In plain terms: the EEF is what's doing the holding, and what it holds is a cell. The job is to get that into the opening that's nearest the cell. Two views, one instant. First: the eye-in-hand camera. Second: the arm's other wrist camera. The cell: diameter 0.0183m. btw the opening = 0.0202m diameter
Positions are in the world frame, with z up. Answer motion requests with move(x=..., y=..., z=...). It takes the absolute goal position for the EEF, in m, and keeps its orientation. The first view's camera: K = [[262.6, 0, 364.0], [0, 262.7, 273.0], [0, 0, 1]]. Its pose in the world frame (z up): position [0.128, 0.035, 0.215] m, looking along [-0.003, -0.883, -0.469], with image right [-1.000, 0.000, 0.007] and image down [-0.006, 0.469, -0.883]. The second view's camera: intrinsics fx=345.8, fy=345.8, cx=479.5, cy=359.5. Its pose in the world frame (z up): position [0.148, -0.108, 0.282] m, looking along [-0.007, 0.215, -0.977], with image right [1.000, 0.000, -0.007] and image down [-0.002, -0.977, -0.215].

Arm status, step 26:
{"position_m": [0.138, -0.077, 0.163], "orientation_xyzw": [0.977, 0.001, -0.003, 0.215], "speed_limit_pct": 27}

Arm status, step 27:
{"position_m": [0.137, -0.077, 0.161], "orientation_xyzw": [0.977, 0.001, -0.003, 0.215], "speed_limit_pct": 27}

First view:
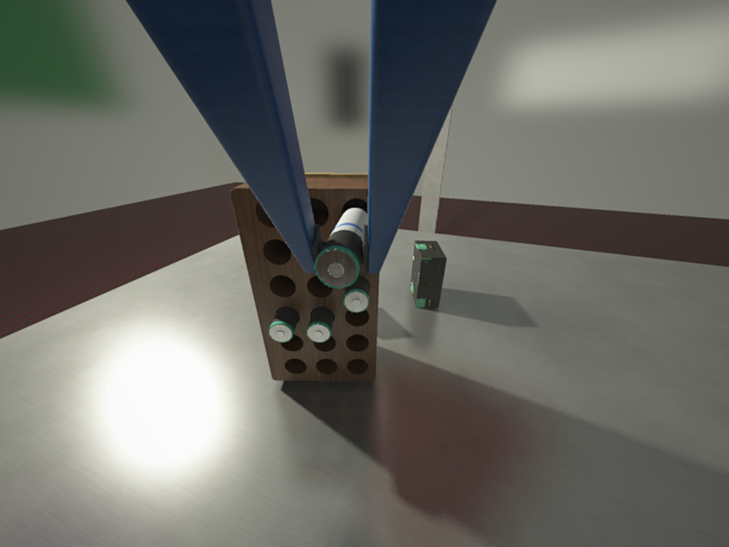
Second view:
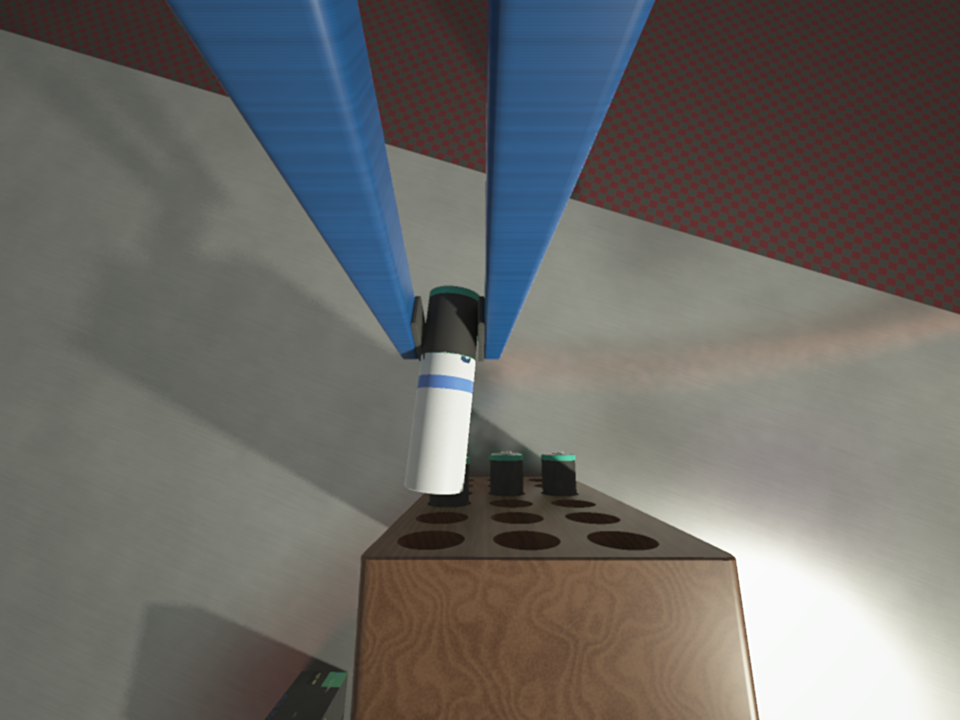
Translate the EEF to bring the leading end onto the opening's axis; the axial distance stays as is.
move(x=0.137, y=-0.077, z=0.163)
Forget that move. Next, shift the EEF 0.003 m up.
move(x=0.137, y=-0.077, z=0.164)
